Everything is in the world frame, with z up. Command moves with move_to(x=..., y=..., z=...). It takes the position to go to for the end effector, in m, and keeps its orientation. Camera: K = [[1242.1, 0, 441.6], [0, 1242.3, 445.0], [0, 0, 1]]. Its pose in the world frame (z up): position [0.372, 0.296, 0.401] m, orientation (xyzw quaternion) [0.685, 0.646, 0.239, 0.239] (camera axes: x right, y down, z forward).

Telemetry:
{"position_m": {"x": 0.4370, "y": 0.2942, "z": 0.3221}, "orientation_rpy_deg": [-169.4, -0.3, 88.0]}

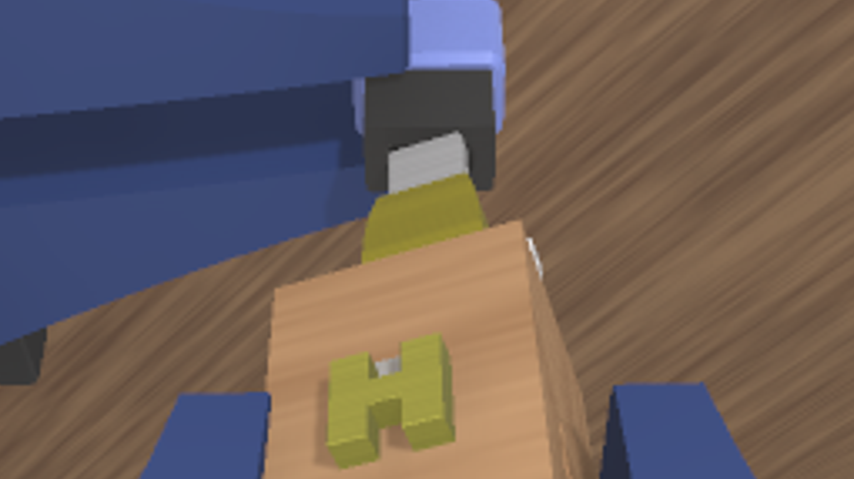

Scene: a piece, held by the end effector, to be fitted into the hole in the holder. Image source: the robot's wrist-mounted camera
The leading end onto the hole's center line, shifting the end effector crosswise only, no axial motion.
move_to(x=0.4389, y=0.2944, z=0.3217)
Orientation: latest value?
[-169.4, -0.3, 88.0]
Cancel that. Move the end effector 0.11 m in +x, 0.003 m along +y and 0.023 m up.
move_to(x=0.5470, y=0.2972, z=0.3451)
